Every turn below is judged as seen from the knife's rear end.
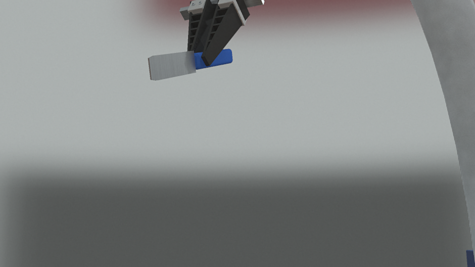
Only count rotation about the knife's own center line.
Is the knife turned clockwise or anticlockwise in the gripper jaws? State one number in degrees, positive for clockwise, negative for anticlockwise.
-4
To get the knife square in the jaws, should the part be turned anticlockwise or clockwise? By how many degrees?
4 deg clockwise
